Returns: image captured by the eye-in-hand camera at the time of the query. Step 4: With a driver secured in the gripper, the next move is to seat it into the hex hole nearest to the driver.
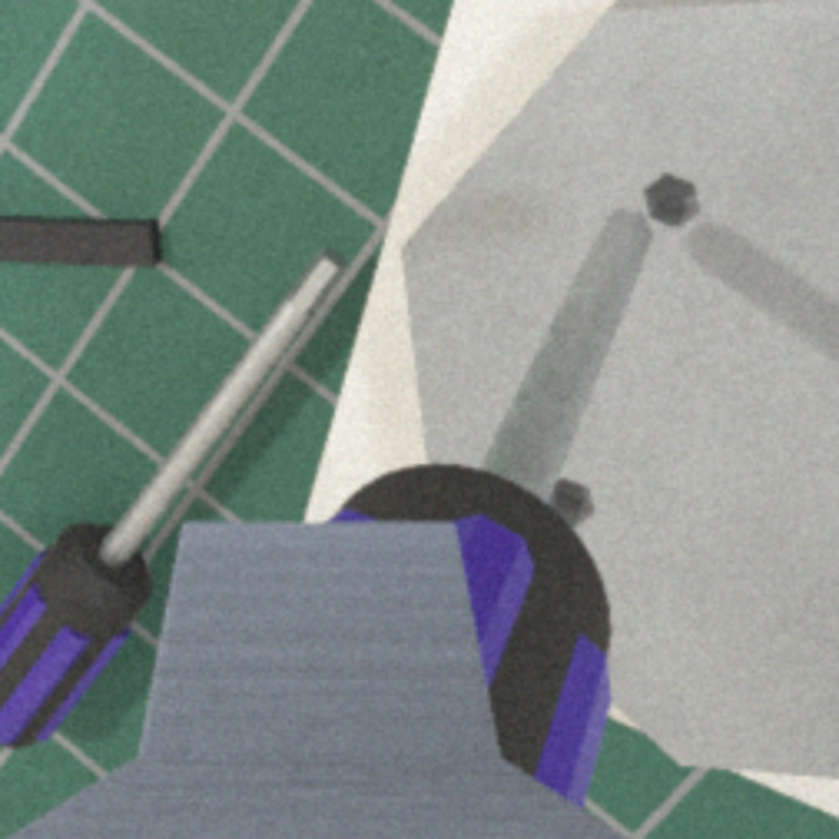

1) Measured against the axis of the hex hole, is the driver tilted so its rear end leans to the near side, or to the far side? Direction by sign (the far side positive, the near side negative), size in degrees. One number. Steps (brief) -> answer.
Tip at [628, 230]
50 mm back along its center line: [536, 434]
If it were straight, that would be at [536, 437]
The difference has a component of 2.6 px to the near side
At about 11.56 px/mm, that's 2.6 / 11.56 = 0.2 mm
Its rear end leans asin(0.2 / 50) = 0° that way
So: 0

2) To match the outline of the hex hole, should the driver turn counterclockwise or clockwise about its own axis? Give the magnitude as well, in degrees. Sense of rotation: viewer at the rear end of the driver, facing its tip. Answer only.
15° clockwise

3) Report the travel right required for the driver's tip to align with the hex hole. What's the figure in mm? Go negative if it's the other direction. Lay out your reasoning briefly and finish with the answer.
Tip at [628, 230], hex hole at [671, 201]
Gap along the axis ≈ 11.5 mm
Pushed straight in, it lands at [643, 197]
Its miss has a component of 27.8 px left
Scale that way ≈ 9.25 px/mm
Offset = 27.8 / 9.25 = 3.0 mm
So: 3.0

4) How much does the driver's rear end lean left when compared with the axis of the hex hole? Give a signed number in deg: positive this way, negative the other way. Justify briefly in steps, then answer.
Tip at [628, 230]
50 mm back along its center line: [536, 434]
If it were straight, that would be at [536, 437]
The difference has a component of 1.7 px left
At about 13.21 px/mm, that's 1.7 / 13.21 = 0.1 mm
Its rear end leans asin(0.1 / 50) = 0° that way
So: 0
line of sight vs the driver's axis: 20°
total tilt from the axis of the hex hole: 0°
